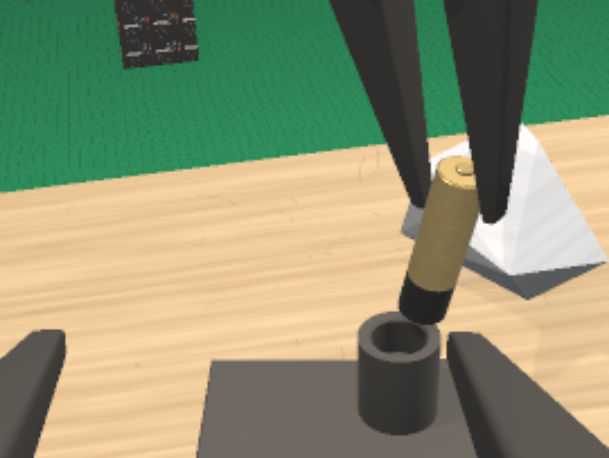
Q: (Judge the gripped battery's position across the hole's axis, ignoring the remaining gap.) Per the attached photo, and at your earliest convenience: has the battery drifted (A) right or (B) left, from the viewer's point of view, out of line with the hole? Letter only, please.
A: A

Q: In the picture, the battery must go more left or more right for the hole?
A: More left

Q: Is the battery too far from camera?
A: Yes

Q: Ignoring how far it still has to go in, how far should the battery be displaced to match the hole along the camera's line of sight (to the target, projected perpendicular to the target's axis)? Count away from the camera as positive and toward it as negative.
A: -8 mm

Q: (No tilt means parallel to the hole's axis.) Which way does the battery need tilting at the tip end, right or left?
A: Right

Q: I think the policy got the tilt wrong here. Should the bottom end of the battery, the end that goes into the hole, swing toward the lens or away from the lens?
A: toward

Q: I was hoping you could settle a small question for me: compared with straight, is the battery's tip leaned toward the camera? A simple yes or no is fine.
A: No

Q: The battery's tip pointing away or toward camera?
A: away
